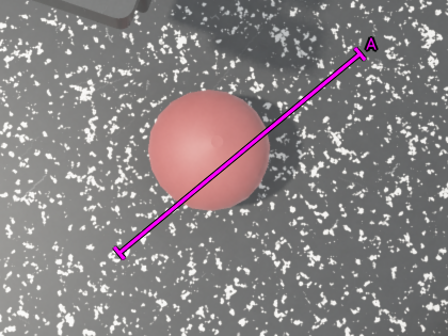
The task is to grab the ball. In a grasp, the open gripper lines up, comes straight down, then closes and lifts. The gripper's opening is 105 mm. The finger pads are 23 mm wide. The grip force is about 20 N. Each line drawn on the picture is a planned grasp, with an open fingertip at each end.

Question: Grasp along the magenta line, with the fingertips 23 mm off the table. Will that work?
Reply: Yes.
